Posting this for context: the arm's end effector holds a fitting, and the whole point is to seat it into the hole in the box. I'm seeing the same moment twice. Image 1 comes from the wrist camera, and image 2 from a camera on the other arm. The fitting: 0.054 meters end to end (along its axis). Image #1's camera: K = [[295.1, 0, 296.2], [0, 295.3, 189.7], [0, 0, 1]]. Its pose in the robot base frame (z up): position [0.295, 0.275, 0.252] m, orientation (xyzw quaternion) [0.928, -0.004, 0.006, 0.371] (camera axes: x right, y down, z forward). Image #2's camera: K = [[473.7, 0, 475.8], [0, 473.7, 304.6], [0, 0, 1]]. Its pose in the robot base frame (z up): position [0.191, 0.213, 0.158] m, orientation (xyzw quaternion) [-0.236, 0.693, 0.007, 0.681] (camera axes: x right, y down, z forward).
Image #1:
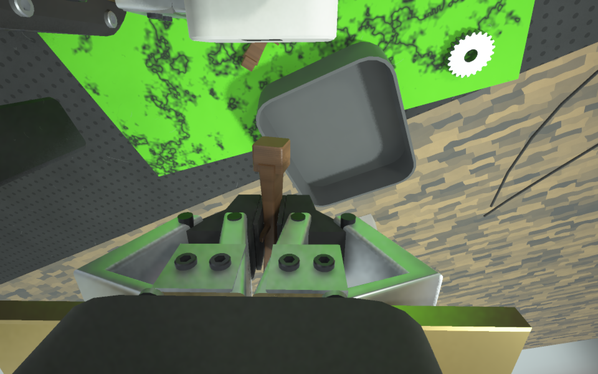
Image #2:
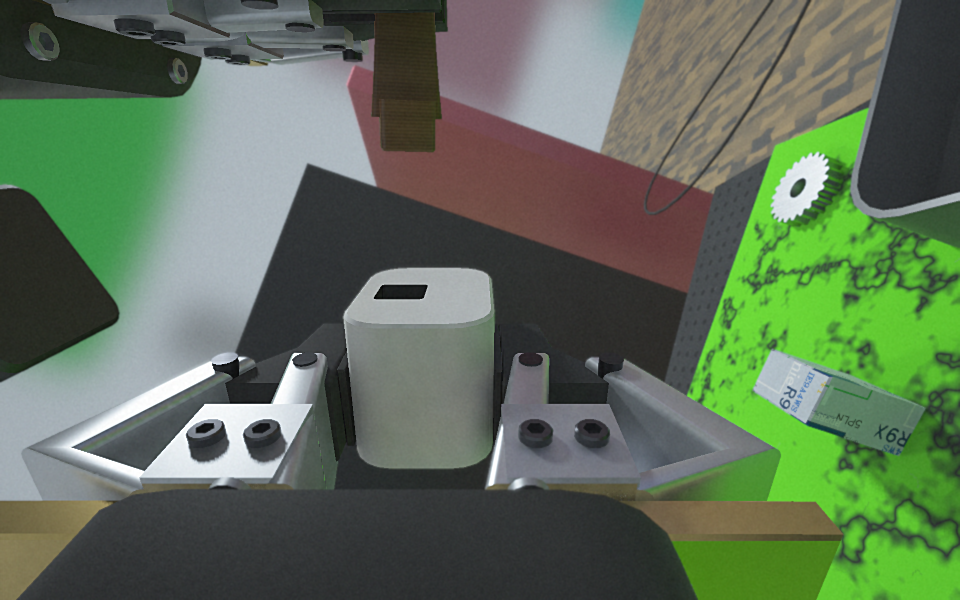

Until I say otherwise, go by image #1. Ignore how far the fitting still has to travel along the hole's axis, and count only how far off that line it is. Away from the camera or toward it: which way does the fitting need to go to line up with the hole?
toward
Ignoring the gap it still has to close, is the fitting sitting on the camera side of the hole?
No
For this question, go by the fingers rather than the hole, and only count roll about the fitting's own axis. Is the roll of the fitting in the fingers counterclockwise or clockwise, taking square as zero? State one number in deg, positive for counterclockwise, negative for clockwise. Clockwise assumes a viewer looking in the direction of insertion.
12.3
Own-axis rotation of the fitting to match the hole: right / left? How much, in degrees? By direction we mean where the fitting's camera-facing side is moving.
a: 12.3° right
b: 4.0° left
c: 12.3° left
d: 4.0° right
a
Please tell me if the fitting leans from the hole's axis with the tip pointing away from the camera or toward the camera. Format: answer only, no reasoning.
Toward
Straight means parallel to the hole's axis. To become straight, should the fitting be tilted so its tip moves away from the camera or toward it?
It should be tilted so its tip moves away from the camera.
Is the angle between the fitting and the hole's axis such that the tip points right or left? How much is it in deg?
Right, 1.4°
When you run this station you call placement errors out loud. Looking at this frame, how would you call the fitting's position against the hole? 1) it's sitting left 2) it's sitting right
2
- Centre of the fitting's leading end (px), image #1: (271, 141)
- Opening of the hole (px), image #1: (262, 40)
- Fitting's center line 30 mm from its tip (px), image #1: (273, 220)
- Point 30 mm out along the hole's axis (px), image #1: (268, 147)
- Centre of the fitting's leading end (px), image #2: (407, 150)
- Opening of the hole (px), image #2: (401, 291)
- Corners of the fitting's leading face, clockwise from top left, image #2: (381, 148), (428, 149), (434, 152), (382, 151)
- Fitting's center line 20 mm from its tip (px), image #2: (405, 33)
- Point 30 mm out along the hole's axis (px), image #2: (393, 143)
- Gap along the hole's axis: 2.9 cm
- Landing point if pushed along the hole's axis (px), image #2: (413, 290)
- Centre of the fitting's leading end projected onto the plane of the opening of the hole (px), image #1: (267, 40)
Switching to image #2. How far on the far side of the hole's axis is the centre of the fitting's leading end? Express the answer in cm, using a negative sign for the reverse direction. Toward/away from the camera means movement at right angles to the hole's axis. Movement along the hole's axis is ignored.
0.1
